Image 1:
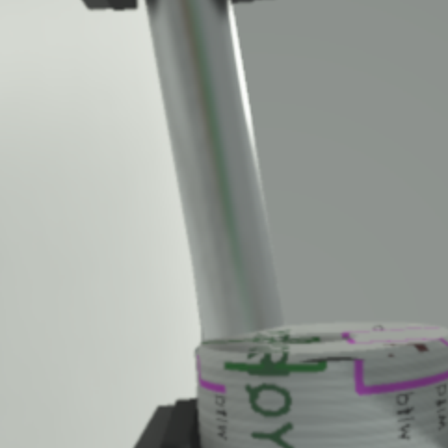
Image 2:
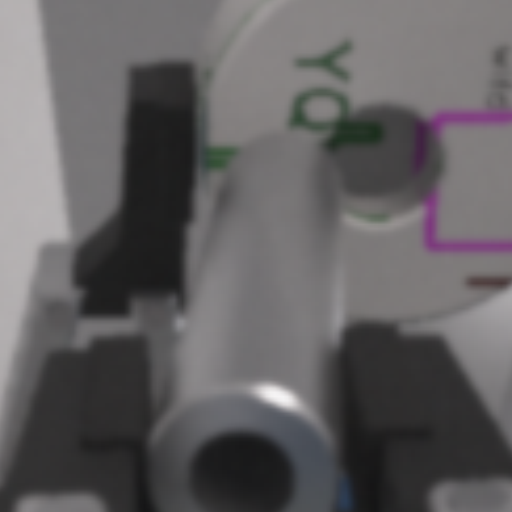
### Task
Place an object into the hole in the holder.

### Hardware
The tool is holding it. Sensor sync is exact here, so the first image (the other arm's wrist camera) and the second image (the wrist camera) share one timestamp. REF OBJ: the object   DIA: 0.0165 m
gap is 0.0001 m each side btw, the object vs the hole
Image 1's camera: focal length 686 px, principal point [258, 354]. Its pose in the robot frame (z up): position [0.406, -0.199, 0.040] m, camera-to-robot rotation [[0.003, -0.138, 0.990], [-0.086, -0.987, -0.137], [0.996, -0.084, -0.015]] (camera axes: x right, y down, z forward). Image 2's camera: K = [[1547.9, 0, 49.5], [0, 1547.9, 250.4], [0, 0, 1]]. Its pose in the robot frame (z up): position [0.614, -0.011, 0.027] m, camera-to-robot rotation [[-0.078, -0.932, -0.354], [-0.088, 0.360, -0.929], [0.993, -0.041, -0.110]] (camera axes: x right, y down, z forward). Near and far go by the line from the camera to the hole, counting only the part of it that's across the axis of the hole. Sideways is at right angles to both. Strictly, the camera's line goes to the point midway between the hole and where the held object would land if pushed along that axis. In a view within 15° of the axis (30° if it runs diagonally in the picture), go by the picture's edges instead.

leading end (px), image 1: [245, 332]
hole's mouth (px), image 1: [313, 337]
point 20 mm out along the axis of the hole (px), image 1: [308, 239]
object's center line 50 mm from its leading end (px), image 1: [201, 82]
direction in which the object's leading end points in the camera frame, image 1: [0.17, 0.98, 0.07]
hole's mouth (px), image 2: [381, 166]
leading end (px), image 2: [281, 190]
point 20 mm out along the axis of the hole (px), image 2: [403, 215]
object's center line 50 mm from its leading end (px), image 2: [264, 316]
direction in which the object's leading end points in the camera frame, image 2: [0.18, -0.30, 0.94]
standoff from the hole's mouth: 0.22 cm
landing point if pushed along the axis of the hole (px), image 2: [280, 185]
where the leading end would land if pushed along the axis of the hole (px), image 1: [245, 342]
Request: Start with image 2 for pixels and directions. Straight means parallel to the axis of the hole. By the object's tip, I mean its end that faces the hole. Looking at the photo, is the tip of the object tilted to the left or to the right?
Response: To the right.
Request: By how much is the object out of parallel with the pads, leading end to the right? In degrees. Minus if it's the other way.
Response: 6
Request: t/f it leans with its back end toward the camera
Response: true
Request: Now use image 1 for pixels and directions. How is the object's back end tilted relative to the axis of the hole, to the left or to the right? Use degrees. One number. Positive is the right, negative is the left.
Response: -6
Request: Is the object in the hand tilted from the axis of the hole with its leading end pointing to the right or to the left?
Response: right
